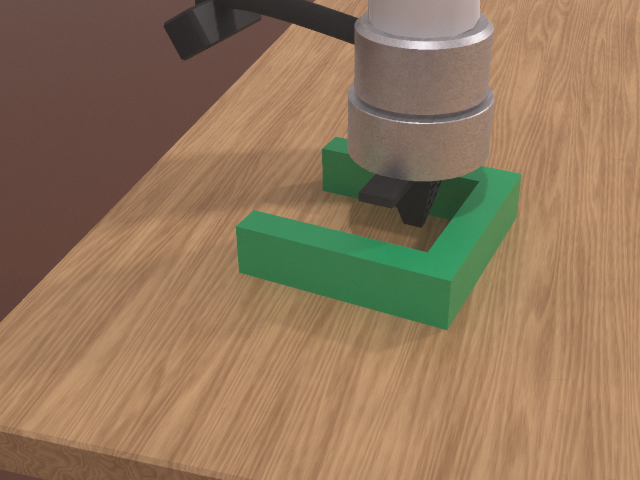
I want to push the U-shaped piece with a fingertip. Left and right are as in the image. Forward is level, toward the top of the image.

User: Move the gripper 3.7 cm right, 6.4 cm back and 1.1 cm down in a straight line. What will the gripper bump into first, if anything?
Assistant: The U-shaped piece
